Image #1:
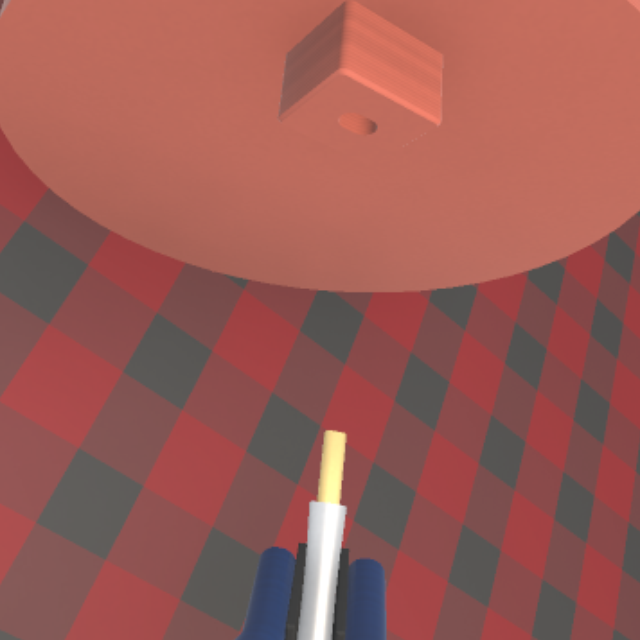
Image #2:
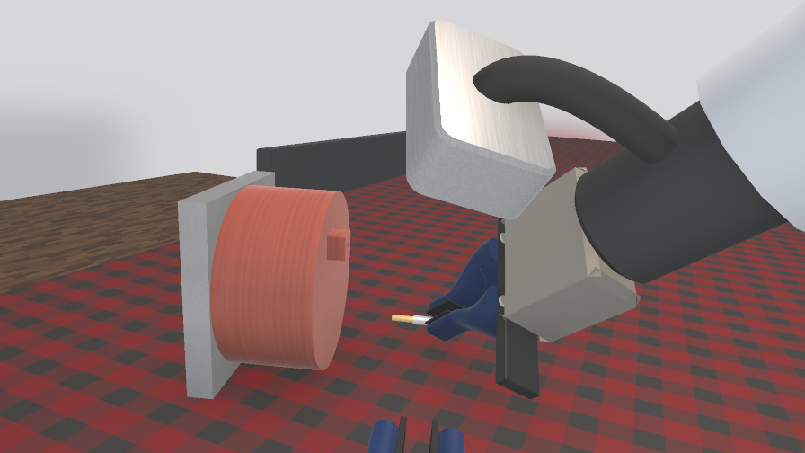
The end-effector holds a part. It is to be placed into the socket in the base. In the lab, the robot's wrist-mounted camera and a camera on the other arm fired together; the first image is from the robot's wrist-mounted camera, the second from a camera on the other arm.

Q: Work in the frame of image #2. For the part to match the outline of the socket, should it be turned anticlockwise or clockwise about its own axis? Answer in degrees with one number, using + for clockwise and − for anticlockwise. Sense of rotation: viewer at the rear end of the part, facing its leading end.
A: 15.6

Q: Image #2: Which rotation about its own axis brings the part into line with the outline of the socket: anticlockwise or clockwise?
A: Clockwise

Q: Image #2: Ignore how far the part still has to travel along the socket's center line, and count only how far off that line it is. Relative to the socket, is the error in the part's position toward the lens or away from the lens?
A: Away from the lens

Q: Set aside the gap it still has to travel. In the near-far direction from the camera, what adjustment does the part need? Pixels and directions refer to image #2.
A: Move it nearer the camera.

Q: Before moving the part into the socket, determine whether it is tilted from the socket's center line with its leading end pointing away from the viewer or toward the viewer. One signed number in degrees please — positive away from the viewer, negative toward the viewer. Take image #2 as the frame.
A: 1.1

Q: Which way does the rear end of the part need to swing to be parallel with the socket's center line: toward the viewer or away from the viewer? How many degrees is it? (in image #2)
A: 1.1° away

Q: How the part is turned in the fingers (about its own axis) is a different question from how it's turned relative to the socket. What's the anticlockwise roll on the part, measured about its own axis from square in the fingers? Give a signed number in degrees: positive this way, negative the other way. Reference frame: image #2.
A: -20.4

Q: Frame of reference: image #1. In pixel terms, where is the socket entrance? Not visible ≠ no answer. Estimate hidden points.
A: (357, 124)

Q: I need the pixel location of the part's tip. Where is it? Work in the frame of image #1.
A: (335, 432)

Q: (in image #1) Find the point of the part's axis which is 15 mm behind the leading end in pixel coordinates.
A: (325, 530)

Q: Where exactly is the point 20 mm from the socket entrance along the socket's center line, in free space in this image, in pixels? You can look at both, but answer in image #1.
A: (341, 319)

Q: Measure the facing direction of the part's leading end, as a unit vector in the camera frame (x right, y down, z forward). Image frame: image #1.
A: [0.12, -0.91, 0.39]

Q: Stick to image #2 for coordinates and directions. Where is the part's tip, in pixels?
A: (392, 317)

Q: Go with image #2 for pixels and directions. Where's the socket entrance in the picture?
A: (348, 245)

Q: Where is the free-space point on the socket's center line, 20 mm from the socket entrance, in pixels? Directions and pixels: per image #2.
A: (393, 248)

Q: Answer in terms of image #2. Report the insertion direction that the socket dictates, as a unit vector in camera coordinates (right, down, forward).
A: [-0.99, -0.07, 0.07]

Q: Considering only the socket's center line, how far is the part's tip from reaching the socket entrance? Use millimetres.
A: 18 mm

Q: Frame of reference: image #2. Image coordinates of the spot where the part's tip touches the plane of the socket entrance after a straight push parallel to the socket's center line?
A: (357, 314)

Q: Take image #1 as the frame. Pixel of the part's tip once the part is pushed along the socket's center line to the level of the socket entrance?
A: (344, 326)
